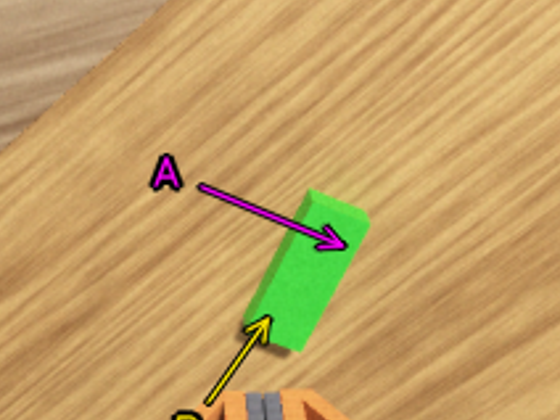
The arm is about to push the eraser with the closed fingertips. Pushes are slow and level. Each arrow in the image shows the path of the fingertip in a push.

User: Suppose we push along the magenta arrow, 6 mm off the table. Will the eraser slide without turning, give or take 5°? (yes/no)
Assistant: no
